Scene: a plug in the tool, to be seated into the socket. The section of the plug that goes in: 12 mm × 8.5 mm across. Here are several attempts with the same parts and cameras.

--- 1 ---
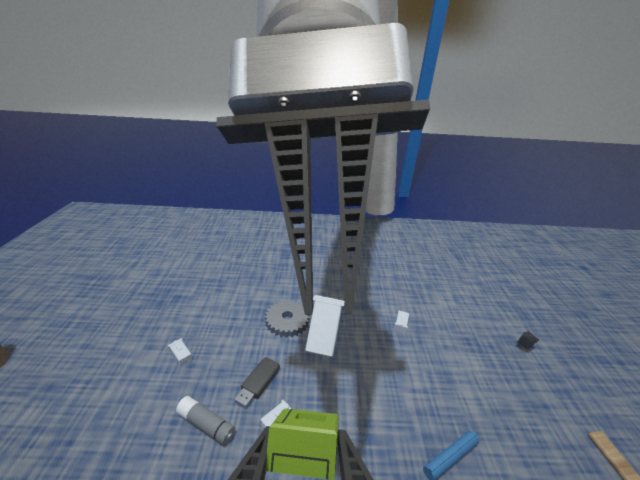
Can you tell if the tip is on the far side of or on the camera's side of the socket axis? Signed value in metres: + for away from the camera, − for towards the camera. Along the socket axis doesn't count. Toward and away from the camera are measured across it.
-0.0025
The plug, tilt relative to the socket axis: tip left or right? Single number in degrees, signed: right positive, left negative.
-7
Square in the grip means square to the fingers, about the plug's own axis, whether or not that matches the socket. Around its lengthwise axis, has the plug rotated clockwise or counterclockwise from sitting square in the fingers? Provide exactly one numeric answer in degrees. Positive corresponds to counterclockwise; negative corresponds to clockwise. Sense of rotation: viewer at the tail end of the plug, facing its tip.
-1
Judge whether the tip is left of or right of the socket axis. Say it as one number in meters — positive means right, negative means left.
0.0017
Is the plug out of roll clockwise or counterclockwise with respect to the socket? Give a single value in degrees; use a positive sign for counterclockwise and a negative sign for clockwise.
0
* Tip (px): (319, 352)
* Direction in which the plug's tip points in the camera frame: [-0.19, 0.97, -0.14]
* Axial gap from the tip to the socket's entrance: 0.0266 m

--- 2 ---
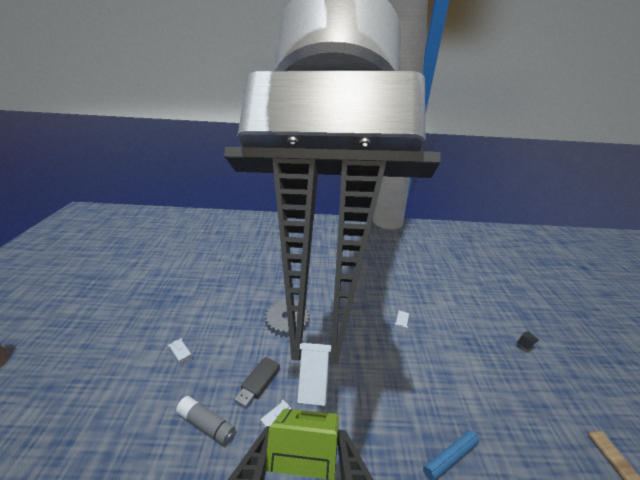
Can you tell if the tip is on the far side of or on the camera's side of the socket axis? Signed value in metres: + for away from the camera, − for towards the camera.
0.0000
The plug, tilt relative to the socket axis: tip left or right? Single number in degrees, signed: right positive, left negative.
0
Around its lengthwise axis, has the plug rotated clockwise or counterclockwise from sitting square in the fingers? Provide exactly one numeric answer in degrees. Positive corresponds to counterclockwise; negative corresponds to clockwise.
0
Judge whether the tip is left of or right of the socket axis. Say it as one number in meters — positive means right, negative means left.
0.0000
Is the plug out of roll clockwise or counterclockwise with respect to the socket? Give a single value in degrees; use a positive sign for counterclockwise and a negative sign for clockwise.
0
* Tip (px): (312, 402)
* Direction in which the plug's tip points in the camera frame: [-0.08, 0.97, -0.24]
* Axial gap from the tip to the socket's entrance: 0.0057 m

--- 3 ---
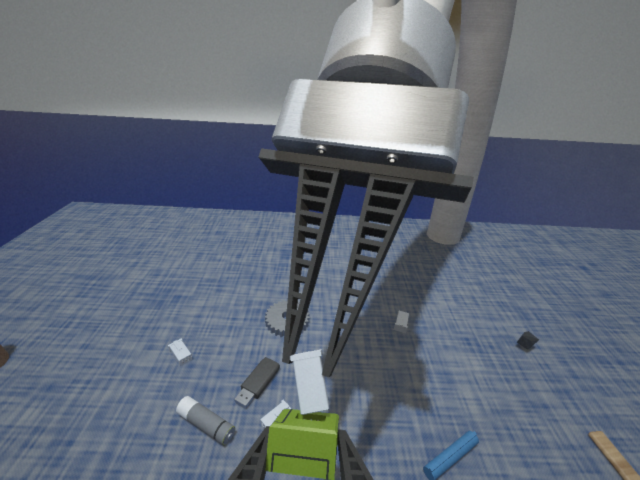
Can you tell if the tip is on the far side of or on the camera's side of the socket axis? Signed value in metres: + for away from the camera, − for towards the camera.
0.0011
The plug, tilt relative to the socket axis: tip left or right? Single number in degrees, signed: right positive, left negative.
14
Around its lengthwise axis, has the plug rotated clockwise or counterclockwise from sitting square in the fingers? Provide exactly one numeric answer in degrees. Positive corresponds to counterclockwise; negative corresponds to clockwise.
11
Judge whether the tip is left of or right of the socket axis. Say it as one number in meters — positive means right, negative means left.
0.0016
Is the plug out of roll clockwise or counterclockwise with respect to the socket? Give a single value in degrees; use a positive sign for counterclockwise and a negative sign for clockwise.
2
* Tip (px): (315, 410)
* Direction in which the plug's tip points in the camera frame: [0.17, 0.95, -0.26]
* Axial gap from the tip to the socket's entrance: 0.0026 m

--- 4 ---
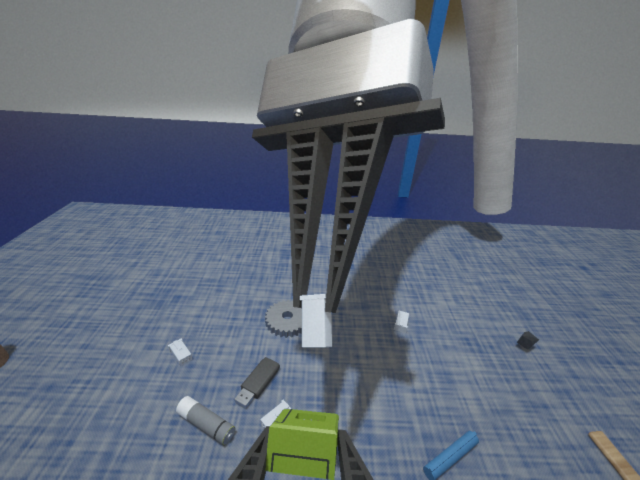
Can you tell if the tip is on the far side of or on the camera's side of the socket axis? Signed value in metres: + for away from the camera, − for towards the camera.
0.0058
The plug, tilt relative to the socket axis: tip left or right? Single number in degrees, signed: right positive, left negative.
5
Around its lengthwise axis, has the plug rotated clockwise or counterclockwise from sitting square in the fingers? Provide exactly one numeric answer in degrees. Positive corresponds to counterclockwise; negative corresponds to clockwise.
1
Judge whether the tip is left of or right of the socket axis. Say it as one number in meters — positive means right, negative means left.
0.0004
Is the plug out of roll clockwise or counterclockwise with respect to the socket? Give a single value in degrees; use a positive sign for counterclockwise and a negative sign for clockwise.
-21
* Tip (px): (317, 347)
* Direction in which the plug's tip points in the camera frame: [0.02, 0.95, -0.30]
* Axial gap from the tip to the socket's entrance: 0.0280 m

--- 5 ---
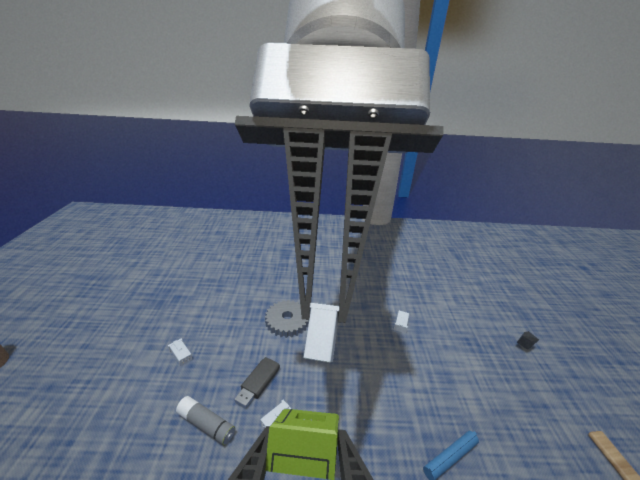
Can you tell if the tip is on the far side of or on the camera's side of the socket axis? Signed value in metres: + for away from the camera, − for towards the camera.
-0.0012
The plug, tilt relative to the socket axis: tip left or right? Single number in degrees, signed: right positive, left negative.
-4
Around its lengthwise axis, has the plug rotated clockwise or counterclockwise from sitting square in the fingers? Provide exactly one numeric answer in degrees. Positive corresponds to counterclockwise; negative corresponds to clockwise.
-9
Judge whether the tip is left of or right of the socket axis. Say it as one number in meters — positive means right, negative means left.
0.0014
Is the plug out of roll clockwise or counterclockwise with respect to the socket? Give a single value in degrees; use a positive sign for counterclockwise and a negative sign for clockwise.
-6
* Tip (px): (318, 360)
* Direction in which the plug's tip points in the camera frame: [-0.15, 0.94, -0.30]
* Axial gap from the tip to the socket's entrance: 0.0233 m

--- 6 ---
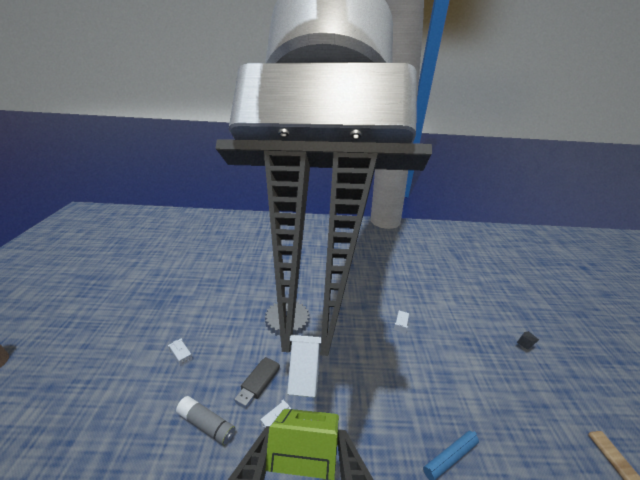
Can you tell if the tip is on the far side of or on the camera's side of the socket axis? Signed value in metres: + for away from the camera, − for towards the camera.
-0.0010
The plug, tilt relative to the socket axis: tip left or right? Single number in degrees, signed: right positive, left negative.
0
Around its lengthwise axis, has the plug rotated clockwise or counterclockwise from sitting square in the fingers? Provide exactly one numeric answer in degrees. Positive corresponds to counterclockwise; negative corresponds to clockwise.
0
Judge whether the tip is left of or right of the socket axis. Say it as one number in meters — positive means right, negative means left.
-0.0045
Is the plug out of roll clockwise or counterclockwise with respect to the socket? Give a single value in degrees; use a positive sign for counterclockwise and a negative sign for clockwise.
0
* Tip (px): (302, 394)
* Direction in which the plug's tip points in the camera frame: [-0.08, 0.97, -0.24]
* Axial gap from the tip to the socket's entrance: 0.0089 m

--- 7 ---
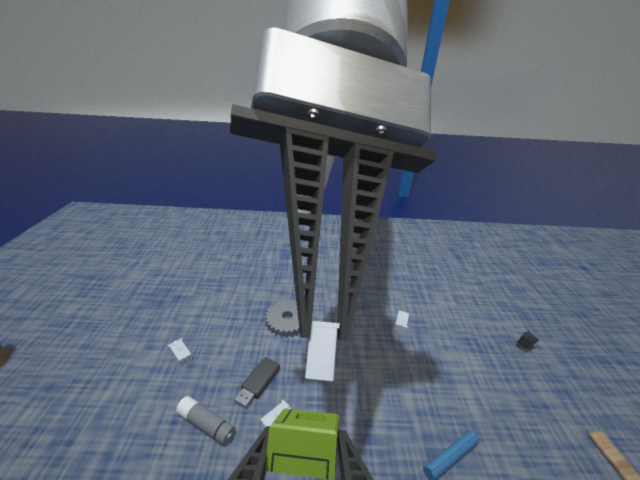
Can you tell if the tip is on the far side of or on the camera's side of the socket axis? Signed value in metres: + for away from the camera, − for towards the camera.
-0.0021
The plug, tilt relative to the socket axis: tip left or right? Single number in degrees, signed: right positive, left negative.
-1
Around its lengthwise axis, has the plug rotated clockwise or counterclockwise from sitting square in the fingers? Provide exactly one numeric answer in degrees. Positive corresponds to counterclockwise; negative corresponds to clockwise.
-20
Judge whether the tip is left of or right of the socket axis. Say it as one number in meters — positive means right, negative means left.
0.0025
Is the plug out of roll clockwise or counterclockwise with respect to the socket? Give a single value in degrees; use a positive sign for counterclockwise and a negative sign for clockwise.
2
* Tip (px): (319, 379)
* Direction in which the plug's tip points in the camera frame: [-0.09, 0.95, -0.30]
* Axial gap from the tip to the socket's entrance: 0.0156 m

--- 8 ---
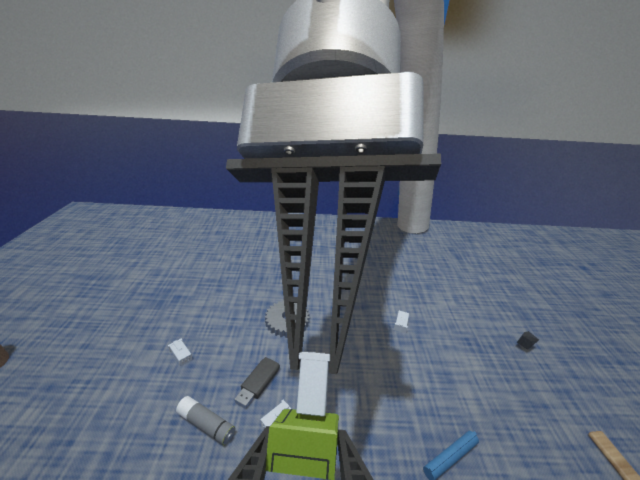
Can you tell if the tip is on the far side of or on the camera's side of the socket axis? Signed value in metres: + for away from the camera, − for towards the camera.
0.0001
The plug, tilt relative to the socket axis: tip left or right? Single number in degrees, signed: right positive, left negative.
0
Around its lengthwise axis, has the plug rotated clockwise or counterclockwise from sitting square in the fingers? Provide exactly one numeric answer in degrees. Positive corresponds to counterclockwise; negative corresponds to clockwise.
6
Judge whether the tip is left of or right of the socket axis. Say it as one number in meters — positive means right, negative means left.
0.0000
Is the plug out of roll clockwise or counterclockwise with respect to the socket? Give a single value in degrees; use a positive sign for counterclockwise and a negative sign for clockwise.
0
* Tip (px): (311, 412)
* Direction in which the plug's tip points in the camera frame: [-0.08, 0.97, -0.24]
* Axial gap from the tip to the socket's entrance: 0.0018 m
